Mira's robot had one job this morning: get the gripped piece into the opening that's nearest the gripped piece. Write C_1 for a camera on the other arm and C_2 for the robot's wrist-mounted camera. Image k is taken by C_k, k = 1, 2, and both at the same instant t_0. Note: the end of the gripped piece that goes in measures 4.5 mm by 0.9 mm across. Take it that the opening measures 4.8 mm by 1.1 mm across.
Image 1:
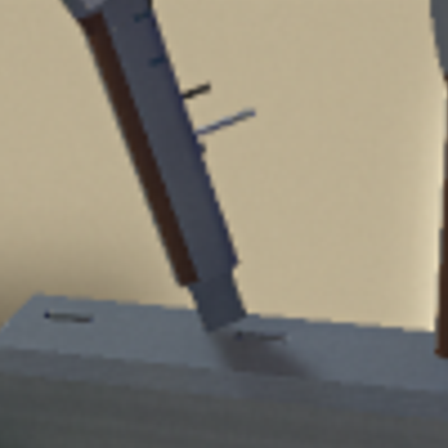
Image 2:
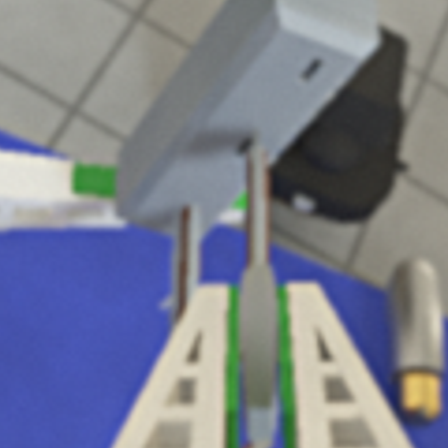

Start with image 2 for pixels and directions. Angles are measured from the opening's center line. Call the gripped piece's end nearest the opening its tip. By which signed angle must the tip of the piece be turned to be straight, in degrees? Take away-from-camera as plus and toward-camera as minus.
-16°
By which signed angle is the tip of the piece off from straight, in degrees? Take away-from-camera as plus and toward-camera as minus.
+16°
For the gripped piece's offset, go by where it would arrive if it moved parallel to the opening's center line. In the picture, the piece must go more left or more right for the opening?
More left
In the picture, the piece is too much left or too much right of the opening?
Too much right
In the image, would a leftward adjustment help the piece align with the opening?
Yes
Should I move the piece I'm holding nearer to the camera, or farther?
I should move it farther.
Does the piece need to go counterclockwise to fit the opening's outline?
No
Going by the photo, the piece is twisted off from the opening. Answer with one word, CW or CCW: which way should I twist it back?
CW
